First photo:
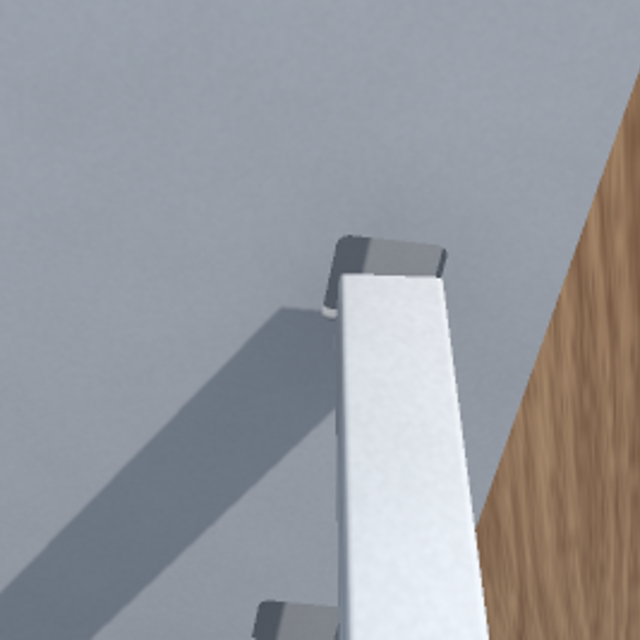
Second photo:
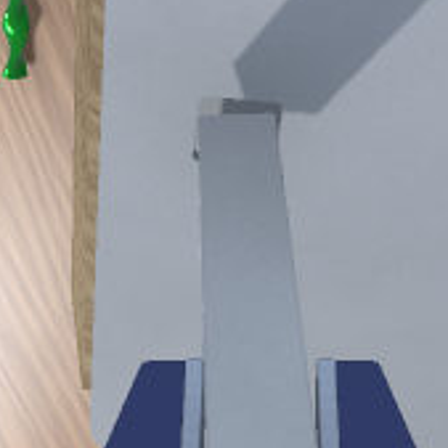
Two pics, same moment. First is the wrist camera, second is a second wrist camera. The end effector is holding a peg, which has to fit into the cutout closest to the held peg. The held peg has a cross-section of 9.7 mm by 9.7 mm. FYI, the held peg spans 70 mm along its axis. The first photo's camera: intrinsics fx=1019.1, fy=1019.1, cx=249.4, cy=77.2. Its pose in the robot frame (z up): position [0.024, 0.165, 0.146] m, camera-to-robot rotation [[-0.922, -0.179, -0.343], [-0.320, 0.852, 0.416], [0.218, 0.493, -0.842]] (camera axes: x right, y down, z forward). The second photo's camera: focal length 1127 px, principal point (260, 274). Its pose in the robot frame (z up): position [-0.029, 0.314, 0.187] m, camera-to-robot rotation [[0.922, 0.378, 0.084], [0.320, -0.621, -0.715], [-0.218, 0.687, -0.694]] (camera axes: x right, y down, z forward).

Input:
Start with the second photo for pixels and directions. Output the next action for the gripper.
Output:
Tilt the peg's tail end 3° to the left and 7° further from the camera, pivoting on its tip. Twist it 8° clockwise, as seen from its tail end. Then push it straight in.
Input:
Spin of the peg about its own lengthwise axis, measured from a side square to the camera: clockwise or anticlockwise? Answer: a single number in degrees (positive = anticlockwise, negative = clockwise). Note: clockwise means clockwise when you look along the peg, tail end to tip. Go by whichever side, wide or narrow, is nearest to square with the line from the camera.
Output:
-3
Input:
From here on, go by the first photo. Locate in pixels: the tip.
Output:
(387, 310)
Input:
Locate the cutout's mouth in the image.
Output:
(383, 284)
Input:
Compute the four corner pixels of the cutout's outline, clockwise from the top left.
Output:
(338, 234), (449, 246), (425, 331), (320, 319)
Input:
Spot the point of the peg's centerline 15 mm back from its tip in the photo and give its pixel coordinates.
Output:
(396, 447)
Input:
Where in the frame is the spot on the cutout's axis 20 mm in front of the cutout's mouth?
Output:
(409, 444)
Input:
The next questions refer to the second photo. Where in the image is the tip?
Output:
(237, 147)
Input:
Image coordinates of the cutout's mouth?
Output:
(237, 133)
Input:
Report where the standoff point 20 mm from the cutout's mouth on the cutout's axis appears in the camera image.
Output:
(236, 242)
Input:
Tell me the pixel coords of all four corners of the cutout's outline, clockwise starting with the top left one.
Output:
(199, 95), (285, 103), (273, 168), (191, 161)
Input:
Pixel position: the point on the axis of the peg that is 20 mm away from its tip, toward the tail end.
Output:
(244, 243)
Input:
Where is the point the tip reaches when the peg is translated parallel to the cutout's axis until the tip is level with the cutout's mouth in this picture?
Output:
(237, 130)
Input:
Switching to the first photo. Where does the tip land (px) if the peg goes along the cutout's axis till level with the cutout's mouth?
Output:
(383, 287)
